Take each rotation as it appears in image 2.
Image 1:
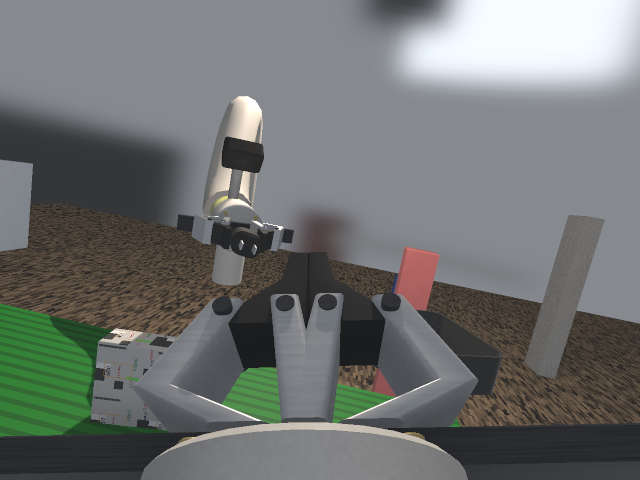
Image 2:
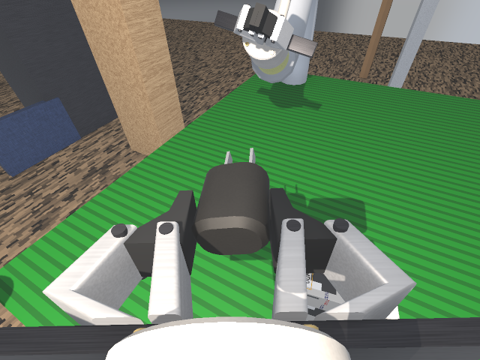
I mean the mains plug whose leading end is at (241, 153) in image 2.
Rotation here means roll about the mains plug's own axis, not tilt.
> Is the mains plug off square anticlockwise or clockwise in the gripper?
Anticlockwise
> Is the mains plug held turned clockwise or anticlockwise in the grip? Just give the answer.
Anticlockwise
